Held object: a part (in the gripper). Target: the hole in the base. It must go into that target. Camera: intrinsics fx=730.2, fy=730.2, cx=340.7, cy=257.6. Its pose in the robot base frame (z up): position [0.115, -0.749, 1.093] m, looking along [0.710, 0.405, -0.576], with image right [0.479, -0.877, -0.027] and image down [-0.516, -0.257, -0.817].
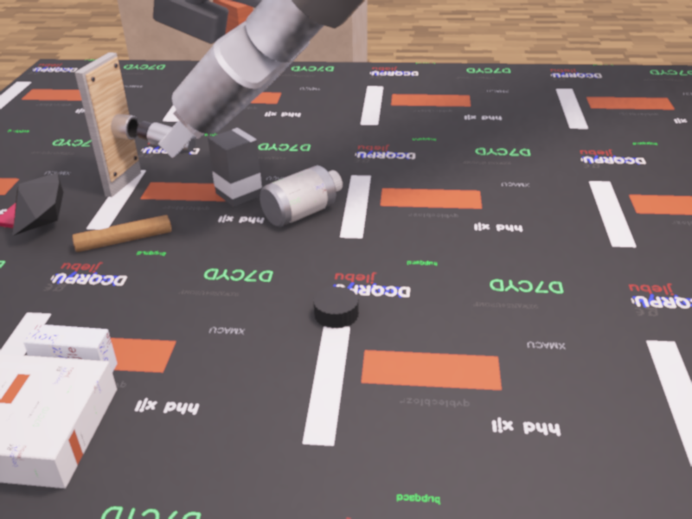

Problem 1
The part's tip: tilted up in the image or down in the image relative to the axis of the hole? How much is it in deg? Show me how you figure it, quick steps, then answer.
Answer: Tip at (140, 129)
50 mm back along its center line: (189, 144)
If it were straight, that would be at (190, 136)
The difference has a component of 8.1 px down in the image
At about 1.19 px/mm, that's 8.1 / 1.19 = 6.8 mm
Its back end leans asin(6.8 / 50) = 8° that way, so its tip points up in the image
Final answer: Up, 8°
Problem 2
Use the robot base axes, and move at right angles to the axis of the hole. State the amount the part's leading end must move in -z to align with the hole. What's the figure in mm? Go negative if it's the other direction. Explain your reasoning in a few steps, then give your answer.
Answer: Move down in the image ≈ 0.0 mm, along [-0.48, -0.07, -0.87]
Move away from the camera ≈ -1.9 mm, along [0.86, 0.13, -0.48]
z: 0.0 × -0.87 + -1.9 × -0.48 = 0.9 mm
Final answer: -0.9
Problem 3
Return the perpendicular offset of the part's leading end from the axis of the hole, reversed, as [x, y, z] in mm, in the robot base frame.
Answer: [-1.6, -0.2, 1.0]
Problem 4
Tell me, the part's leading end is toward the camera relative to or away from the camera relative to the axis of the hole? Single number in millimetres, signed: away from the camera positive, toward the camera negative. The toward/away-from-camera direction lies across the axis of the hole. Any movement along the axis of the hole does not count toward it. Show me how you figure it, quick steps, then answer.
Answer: Tip at (140, 129), hole at (132, 128)
Gap along the axis ≈ 6.3 mm
Pushed straight in, it lands at (133, 128)
Its miss has a component of 1.3 px away from the camera
Scale that way ≈ 0.68 px/mm
Offset = 1.3 / 0.68 = 1.9 mm
Final answer: 1.9
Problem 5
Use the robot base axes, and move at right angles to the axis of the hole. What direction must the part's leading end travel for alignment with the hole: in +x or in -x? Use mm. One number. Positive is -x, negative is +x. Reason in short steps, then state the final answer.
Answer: Move down in the image ≈ 0.0 mm, along [-0.48, -0.07, -0.87]
Move away from the camera ≈ -1.9 mm, along [0.86, 0.13, -0.48]
x: 0.0 × -0.48 + -1.9 × 0.86 = -1.6 mm
Final answer: 1.6
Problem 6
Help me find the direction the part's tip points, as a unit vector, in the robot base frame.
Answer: [-0.09, 0.99, 0.12]
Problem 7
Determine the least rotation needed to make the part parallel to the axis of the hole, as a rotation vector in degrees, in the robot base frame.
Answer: [-7, -1, 4]
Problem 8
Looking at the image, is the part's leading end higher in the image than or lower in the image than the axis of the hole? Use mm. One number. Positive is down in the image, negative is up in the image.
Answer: 0.0
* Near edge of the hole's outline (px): (127, 127)
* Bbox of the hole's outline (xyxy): [127, 118, 138, 137]
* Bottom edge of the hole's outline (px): (131, 137)
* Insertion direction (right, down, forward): [-0.94, -0.18, 0.29]
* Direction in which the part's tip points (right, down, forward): [-0.91, -0.31, 0.27]
